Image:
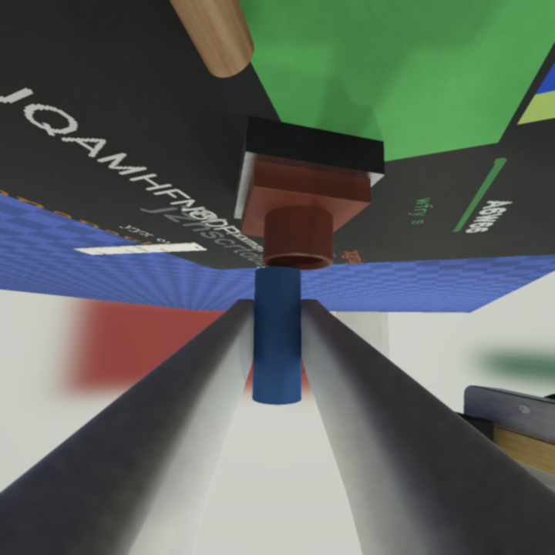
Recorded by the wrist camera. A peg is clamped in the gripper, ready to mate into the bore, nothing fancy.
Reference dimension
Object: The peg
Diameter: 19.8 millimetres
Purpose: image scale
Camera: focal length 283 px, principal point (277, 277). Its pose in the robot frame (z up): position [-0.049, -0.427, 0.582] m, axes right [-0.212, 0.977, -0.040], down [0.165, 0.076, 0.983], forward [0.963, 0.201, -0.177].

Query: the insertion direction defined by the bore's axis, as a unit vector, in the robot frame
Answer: [0.00, 0.00, -1.00]
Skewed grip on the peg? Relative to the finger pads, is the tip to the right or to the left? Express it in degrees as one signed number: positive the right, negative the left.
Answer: +1
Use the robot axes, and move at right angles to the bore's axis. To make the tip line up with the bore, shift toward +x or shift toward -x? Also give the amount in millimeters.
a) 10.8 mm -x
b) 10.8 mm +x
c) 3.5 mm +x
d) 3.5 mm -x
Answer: a
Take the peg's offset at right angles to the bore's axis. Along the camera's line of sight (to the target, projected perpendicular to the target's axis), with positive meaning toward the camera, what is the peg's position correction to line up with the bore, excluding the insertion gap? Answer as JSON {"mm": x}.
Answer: {"mm": 9.1}
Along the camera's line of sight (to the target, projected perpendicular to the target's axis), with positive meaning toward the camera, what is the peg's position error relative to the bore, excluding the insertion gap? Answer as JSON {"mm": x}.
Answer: {"mm": -9.1}
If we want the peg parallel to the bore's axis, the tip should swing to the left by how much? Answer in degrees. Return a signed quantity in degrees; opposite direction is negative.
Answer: -2
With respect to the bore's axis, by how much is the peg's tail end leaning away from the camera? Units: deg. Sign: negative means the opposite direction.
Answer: +1
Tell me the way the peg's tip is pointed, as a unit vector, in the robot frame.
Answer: [0.00, -0.03, -1.00]
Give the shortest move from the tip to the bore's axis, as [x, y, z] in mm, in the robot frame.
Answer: [-10.8, 5.6, 0.0]
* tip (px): (278, 271)
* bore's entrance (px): (297, 263)
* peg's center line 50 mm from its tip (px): (276, 392)
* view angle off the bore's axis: 77°
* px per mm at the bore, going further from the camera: 0.6
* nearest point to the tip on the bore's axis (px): (297, 267)
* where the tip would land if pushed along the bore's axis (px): (278, 267)
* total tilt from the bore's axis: 2°
